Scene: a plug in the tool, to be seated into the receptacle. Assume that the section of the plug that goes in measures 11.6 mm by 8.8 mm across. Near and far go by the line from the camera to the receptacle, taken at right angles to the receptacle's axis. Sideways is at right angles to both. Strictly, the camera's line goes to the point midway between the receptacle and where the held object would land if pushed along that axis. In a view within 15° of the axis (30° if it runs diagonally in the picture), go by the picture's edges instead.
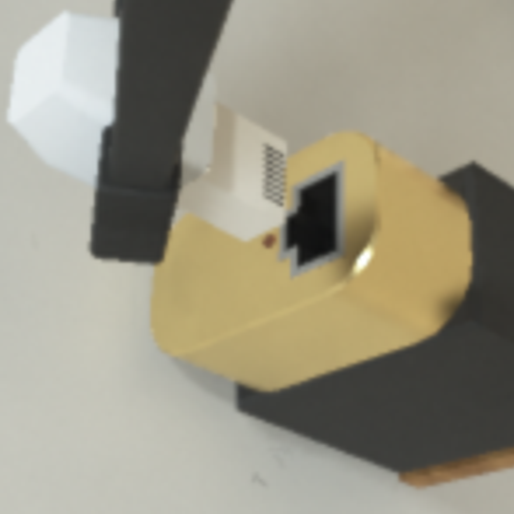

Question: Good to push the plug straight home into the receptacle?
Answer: Yes. It's lined up and straight, so push it straight in.
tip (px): (267, 192)
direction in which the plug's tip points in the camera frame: [0.79, 0.31, 0.53]
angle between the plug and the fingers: 55°
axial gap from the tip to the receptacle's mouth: 9.0 mm
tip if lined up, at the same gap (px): (268, 192)
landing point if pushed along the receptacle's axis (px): (317, 219)
